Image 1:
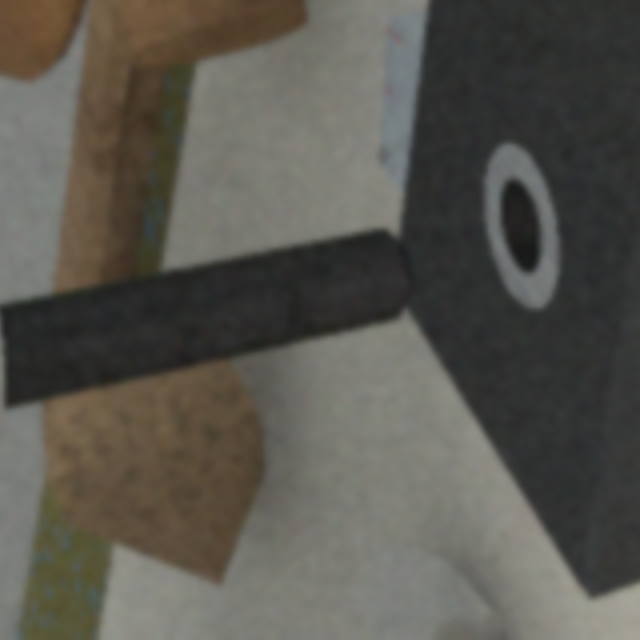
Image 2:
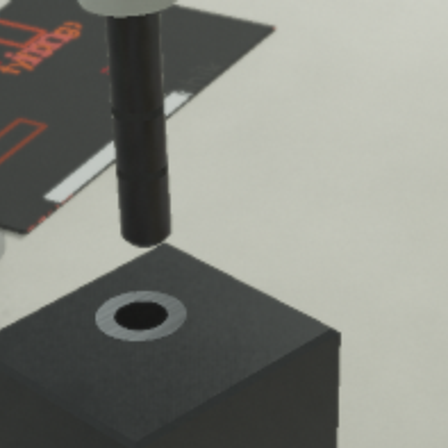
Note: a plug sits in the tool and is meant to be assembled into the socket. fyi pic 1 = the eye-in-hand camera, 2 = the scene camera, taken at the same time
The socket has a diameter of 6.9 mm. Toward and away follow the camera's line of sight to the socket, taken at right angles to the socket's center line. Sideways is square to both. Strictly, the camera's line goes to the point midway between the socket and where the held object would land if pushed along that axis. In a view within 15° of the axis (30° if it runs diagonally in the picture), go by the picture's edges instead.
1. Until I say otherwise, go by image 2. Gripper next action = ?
Swing the plug's tail end 3° toward the viewer, pivoting on its tip. Shift the plug 1.2 mm to the left and 0.5 mm toward the viewer. Then slide it straight in.
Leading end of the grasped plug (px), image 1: (399, 271)
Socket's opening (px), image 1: (521, 225)
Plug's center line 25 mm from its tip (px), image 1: (54, 345)
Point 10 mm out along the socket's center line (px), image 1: (398, 254)
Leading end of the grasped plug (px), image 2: (146, 239)
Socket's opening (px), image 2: (141, 316)
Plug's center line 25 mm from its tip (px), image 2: (133, 39)
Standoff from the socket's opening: 10.5 mm
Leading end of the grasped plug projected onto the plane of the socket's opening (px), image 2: (150, 313)
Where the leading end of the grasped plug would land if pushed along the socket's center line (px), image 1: (528, 240)
